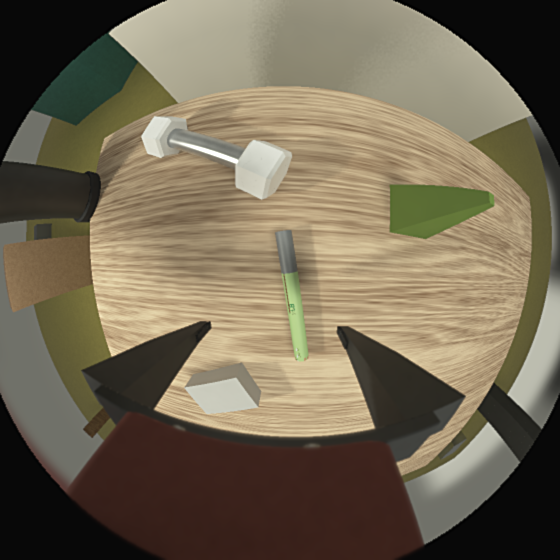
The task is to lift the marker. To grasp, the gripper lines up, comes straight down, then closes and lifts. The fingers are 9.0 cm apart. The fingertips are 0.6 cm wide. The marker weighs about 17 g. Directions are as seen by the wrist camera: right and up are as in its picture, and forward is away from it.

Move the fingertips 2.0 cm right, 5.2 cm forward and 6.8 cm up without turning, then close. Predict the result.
It's held firmly, and lifts cleanly.
